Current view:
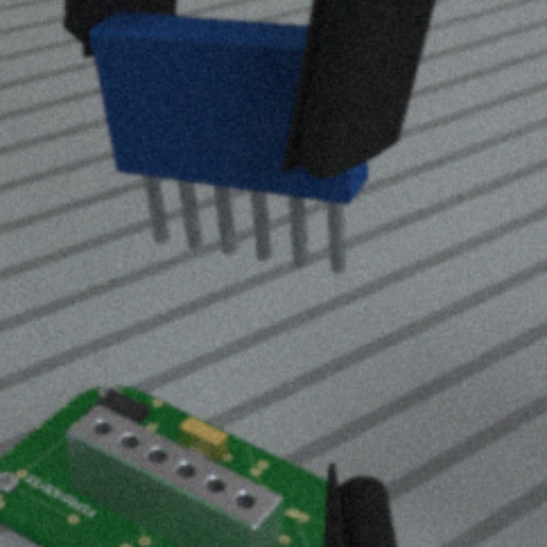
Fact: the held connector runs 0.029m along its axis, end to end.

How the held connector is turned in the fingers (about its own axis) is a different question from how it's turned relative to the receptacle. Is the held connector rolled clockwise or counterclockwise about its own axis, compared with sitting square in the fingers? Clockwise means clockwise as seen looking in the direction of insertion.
counterclockwise
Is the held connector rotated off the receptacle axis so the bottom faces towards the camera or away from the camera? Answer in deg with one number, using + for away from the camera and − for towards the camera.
-1
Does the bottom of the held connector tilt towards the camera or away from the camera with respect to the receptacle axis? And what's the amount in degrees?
1° towards
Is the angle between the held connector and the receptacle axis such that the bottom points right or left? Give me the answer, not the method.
right
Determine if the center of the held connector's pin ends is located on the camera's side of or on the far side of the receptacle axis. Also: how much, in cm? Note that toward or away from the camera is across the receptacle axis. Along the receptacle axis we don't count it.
0.8 cm to the far side
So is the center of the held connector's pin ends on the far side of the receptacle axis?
yes
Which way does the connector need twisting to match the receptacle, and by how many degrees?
Clockwise, 7°
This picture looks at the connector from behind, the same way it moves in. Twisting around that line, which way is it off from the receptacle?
Counterclockwise.
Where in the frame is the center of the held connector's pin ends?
(246, 253)
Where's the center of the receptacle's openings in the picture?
(172, 462)
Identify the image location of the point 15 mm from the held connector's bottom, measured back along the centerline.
(235, 145)
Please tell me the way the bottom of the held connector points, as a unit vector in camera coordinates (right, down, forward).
[0.11, 0.72, 0.69]
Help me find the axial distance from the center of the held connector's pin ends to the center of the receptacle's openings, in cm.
3.1
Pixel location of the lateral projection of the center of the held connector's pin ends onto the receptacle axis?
(177, 284)
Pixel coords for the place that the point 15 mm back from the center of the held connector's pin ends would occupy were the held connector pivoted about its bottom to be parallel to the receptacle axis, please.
(255, 146)
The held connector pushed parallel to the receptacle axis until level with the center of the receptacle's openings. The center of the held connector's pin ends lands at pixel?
(232, 428)
